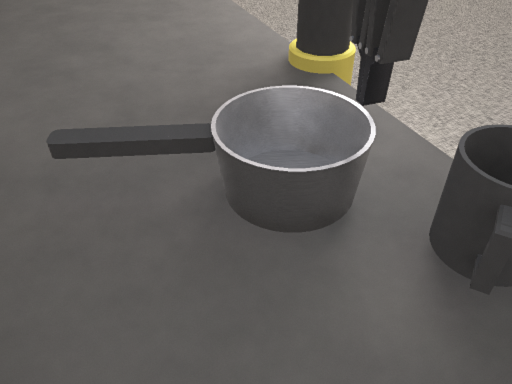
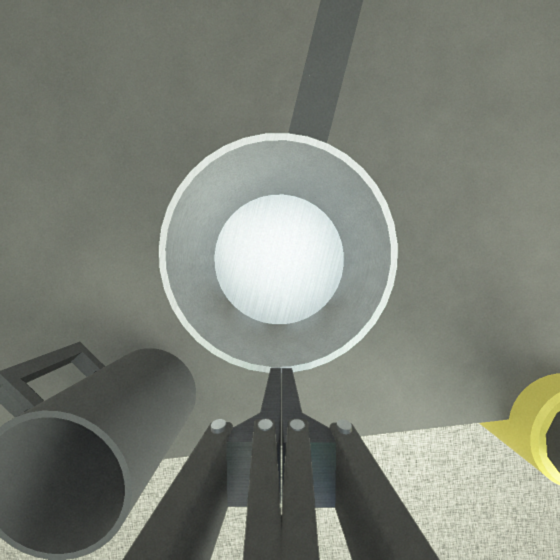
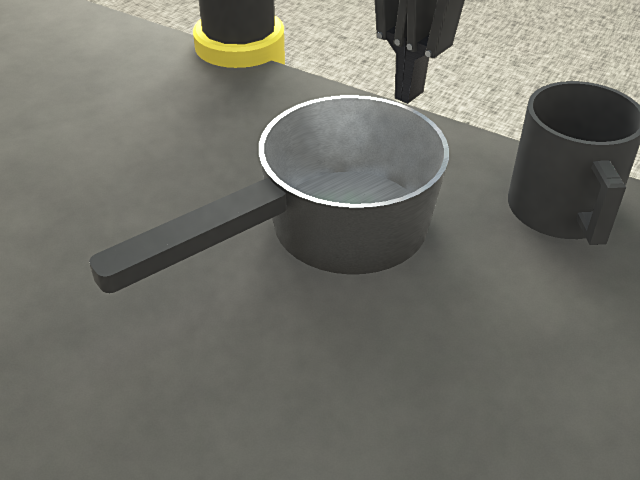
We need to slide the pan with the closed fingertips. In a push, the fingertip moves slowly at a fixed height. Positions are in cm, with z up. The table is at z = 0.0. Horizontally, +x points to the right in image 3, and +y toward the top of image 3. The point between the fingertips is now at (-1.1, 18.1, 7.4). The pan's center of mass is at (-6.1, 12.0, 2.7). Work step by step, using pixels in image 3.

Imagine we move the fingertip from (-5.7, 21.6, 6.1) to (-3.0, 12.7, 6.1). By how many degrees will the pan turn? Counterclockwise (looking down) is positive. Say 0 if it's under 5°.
Center of mass: (342, 196)
Path: (345, 84) to (387, 151)
Looking along the push, its line passes 3.1 cm left of the center of mass.
Pushing on the left turns it clockwise.
Answer: -31
